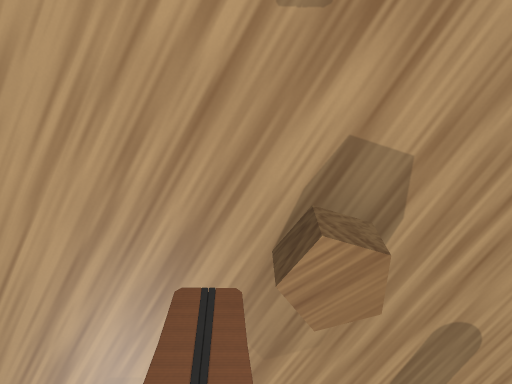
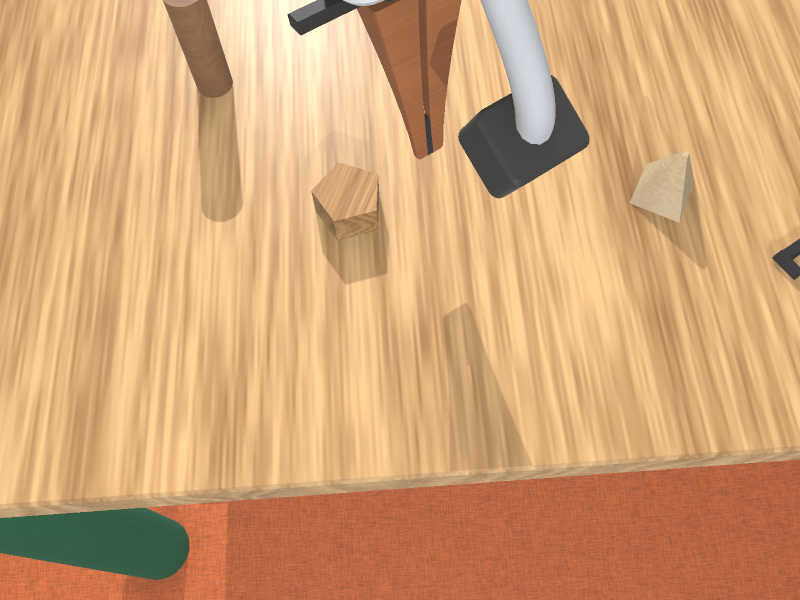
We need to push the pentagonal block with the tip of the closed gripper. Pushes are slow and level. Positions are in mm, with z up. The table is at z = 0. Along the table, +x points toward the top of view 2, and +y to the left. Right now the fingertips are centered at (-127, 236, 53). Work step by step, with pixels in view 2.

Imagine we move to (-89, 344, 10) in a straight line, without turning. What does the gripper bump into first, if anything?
Path of the gripper's tip: (428, 152) to (246, 144)
Height above the table: 53 mm to 10 mm
Nothing is in the way.
Answer: Nothing
